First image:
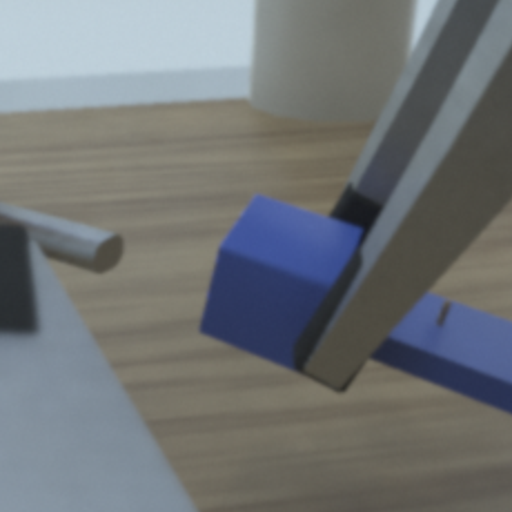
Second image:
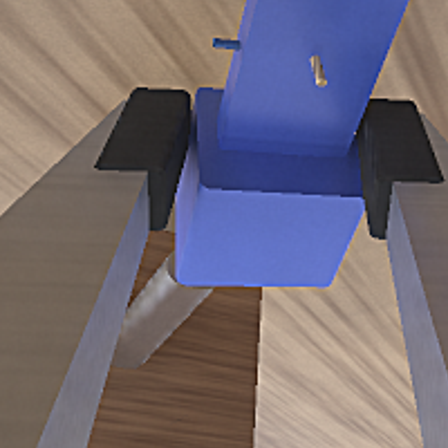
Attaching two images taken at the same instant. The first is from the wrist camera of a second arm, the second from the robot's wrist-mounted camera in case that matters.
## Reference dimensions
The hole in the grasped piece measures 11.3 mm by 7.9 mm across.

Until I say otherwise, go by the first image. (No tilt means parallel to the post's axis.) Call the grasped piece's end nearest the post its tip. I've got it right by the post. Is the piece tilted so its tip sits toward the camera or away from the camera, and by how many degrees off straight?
Tip toward the camera, 16°
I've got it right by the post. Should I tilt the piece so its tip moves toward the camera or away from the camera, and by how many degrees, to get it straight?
Tip away from the camera, 16°
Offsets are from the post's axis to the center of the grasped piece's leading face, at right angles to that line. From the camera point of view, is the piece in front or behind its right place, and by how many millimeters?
In front, 2.4 mm
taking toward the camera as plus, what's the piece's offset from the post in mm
+2.4 mm
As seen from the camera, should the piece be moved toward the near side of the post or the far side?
far
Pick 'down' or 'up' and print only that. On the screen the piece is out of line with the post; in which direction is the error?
up
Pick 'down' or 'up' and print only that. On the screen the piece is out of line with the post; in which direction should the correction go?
down
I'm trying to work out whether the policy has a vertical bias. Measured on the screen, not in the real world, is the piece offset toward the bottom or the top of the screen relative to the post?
Top
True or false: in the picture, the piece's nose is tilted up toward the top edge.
True
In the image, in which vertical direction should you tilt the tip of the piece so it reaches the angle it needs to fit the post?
Down
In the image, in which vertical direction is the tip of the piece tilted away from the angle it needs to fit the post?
Up
